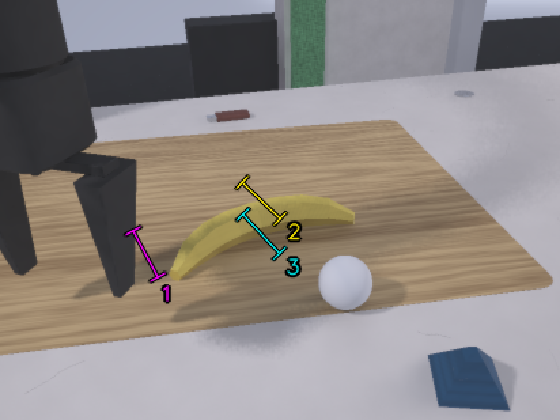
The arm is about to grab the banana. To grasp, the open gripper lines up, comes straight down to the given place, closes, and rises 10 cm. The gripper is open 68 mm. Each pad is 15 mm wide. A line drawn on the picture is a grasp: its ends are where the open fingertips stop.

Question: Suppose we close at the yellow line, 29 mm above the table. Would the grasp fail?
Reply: Yes
